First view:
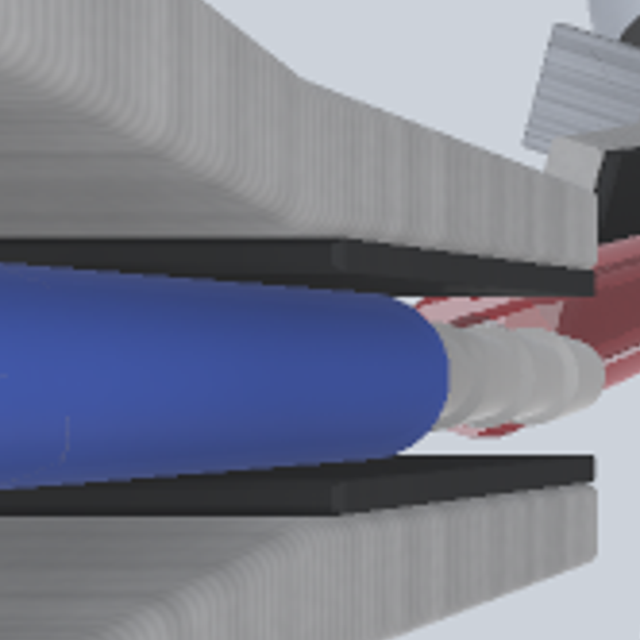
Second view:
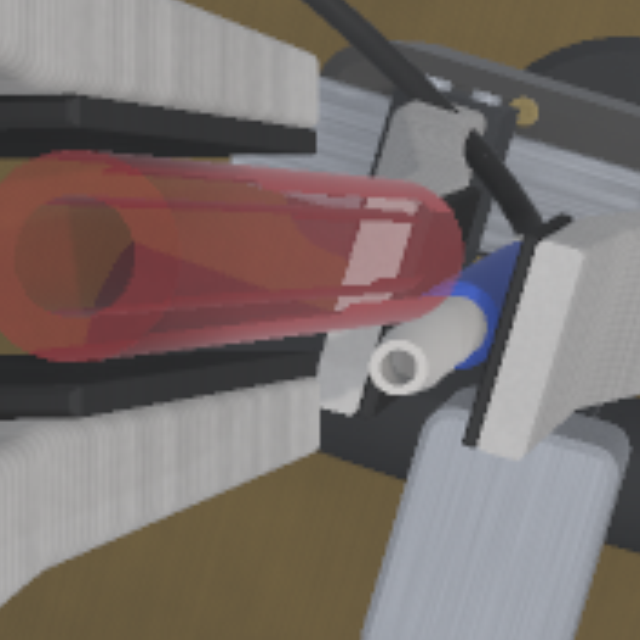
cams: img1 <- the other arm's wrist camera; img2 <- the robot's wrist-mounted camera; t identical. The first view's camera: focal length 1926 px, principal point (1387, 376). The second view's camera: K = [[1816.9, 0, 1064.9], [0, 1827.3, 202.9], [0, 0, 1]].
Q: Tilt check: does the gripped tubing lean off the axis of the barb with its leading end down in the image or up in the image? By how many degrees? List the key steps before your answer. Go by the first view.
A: Leading end at (476, 360)
30 mm back along its center line: (612, 311)
If it were straight, that would be at (632, 363)
The difference has a component of 51.4 px up in the image
At about 10.97 px/mm, that's 51.4 / 10.97 = 4.7 mm
Its rear end leans asin(4.7 / 30) = 9° that way, so its leading end points down in the image
Final answer: Down, 9°
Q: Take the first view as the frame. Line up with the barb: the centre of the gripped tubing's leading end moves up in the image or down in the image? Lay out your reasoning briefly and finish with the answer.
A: Leading end at (476, 360), barb at (568, 376)
Gap along the axis ≈ 11.7 mm
Pushed straight on, it lands at (397, 359)
Its miss has a component of 15.4 px up in the image
Scale that way ≈ 14.36 px/mm
Offset = 15.4 / 14.36 = 1.1 mm
Final answer: Down
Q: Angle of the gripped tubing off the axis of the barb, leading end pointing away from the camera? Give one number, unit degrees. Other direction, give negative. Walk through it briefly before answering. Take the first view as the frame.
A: Leading end at (476, 360)
30 mm back along its center line: (612, 311)
If it were straight, that would be at (632, 363)
The difference has a component of 17.9 px farther from the camera
At about 10.97 px/mm, that's 17.9 / 10.97 = 1.6 mm
Its rear end leans asin(1.6 / 30) = 3° that way, so its leading end points closer to the camera
Final answer: -3
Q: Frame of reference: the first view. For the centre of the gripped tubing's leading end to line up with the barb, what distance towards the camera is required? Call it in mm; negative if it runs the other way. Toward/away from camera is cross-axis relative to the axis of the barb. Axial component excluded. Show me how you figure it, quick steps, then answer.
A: Leading end at (476, 360), barb at (568, 376)
Gap along the axis ≈ 11.7 mm
Pushed straight on, it lands at (397, 359)
Its miss has a component of 171.5 px farther from the camera
Scale that way ≈ 14.36 px/mm
Offset = 171.5 / 14.36 = 11.9 mm
Final answer: +11.9
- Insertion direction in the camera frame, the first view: [0.00, 0.00, -1.00]
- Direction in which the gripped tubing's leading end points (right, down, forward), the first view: [0.05, 0.16, -0.99]
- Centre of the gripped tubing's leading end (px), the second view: (393, 251)
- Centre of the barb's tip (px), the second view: (398, 367)
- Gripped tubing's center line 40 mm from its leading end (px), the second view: (155, 254)
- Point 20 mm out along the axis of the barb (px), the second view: (341, 409)
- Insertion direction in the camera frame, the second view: [-0.13, -0.08, 0.99]
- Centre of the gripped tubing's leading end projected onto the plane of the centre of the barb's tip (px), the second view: (422, 238)
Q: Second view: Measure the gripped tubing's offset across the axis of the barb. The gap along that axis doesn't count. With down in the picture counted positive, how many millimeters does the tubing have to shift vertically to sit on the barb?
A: 11.7 mm
